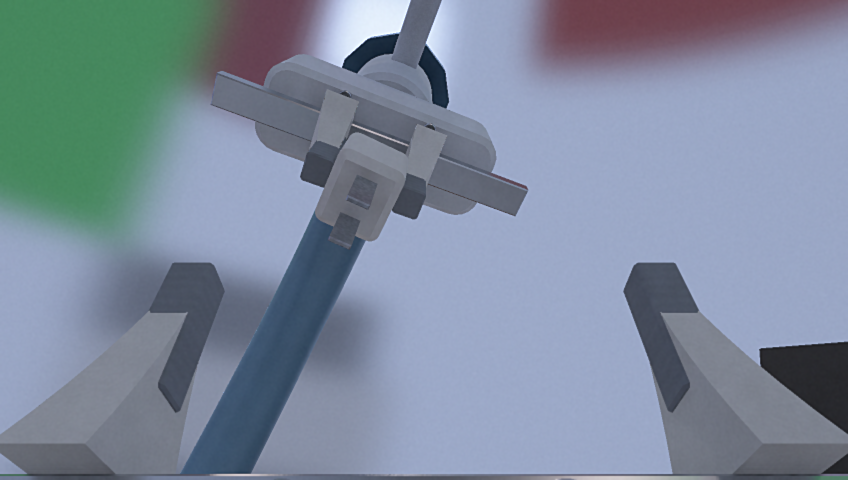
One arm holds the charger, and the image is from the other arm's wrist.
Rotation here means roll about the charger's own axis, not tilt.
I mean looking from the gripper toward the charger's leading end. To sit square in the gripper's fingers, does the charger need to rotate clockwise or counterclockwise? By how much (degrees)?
5° clockwise
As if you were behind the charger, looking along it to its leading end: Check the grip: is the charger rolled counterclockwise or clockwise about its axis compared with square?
counterclockwise
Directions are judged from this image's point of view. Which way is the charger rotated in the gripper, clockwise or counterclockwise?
clockwise
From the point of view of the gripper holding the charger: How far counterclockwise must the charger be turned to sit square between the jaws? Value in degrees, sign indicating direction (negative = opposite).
-5
